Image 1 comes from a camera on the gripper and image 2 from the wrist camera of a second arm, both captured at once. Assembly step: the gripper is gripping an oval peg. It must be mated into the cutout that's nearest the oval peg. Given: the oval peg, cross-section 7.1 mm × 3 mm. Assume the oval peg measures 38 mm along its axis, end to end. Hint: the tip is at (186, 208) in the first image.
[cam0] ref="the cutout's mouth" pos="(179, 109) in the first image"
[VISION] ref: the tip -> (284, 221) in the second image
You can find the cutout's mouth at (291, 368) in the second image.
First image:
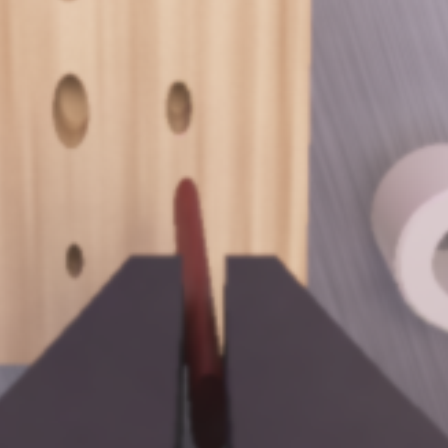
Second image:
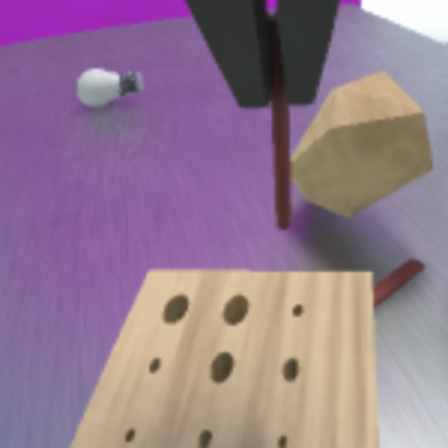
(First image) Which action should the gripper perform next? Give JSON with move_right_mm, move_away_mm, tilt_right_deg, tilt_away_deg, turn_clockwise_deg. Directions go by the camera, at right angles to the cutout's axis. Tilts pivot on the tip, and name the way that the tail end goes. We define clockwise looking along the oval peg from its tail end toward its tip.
{"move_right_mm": 0.2, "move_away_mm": 0.1, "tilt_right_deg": 0, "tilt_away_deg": -1, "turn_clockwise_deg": 0}
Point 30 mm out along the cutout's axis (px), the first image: (187, 192)
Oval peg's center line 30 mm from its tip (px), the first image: (203, 359)
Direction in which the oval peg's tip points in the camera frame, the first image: [-0.06, -0.19, 0.98]
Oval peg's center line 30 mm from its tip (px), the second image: (278, 61)
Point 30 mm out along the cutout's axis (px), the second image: (286, 243)
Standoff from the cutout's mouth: 34.5 mm
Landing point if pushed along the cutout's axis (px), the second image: (290, 368)
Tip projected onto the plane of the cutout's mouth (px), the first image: (177, 108)
